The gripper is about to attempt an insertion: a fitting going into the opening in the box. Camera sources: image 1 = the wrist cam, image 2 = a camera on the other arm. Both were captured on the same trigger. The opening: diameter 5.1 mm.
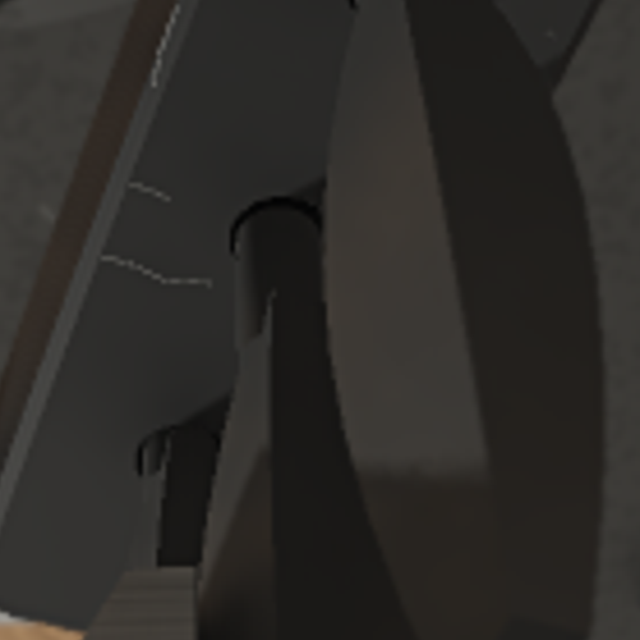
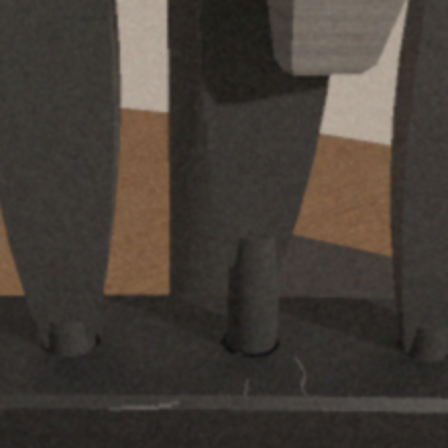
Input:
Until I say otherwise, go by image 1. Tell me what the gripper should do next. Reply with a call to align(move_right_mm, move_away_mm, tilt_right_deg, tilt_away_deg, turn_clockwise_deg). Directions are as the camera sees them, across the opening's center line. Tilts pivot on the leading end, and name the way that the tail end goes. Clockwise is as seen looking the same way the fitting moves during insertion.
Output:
align(0.1, 0.0, 0, 0, 0)
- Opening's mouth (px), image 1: (281, 238)
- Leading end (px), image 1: (278, 240)
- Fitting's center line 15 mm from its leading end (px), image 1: (287, 415)
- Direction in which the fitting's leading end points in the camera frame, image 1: [-0.03, -0.76, 0.65]
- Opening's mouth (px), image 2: (250, 342)
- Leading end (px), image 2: (250, 341)
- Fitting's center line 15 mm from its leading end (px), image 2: (258, 185)
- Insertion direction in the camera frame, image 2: [-0.03, 0.79, 0.61]
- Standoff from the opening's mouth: 0 mm
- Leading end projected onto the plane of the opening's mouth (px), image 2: (250, 342)
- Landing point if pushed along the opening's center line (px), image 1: (278, 239)

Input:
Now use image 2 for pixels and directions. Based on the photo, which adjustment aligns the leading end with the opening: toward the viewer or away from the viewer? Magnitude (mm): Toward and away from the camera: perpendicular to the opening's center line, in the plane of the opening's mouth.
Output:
0 mm
